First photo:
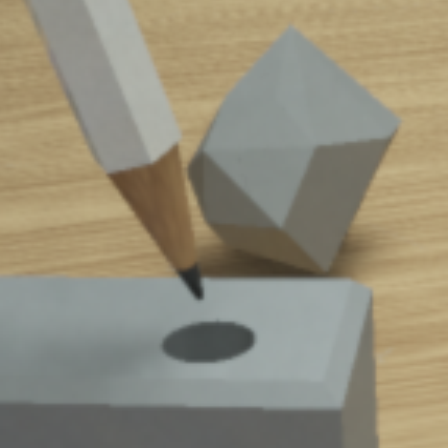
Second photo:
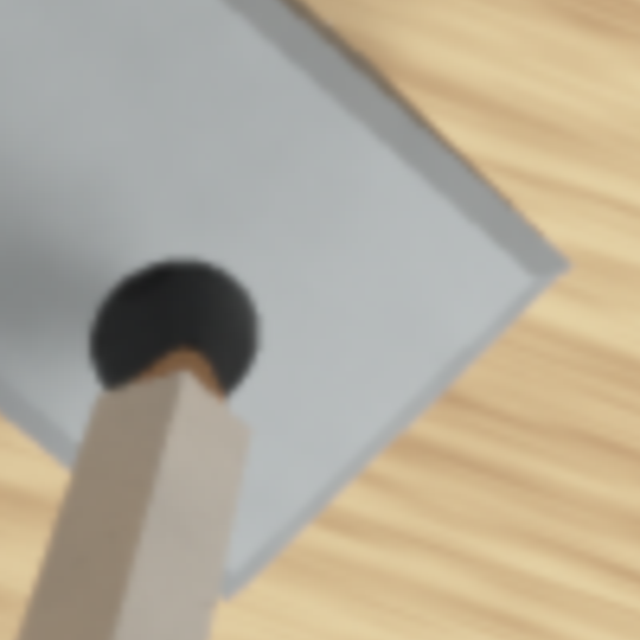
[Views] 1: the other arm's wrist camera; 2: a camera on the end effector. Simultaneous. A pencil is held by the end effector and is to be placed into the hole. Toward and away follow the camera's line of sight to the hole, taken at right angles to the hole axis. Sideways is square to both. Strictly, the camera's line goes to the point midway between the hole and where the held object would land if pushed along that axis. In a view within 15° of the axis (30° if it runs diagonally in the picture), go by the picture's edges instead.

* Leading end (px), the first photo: [200, 297]
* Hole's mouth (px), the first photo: [209, 341]
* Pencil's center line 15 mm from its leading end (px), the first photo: [145, 167]
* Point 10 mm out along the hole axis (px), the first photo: [199, 248]
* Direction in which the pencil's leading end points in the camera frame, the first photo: [0.26, 0.77, 0.58]
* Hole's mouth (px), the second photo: [174, 339]
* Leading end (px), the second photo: [191, 349]
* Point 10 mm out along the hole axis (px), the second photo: [211, 400]
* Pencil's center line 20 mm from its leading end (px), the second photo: [158, 472]
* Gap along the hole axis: 4.5 mm
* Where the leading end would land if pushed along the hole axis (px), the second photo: [175, 323]
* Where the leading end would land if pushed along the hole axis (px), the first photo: [204, 338]
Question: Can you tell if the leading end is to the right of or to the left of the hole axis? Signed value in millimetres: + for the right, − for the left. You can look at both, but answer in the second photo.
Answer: 0.5
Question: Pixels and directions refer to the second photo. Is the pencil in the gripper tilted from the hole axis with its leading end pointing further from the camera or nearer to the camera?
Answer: Further
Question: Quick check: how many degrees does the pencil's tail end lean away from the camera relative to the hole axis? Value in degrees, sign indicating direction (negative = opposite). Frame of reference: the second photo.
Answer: -10
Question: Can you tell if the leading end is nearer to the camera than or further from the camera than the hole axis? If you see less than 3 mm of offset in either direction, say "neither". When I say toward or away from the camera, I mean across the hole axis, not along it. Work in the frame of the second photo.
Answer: neither
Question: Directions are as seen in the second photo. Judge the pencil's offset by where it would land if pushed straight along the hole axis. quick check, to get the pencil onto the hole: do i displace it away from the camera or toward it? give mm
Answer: away from the camera, 0.8 mm
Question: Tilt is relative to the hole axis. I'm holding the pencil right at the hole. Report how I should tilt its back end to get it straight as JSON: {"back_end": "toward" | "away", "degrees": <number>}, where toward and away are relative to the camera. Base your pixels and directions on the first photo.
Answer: {"back_end": "away", "degrees": 6}
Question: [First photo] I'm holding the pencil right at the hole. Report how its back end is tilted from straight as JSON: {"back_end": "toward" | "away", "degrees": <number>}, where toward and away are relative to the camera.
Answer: {"back_end": "toward", "degrees": 6}
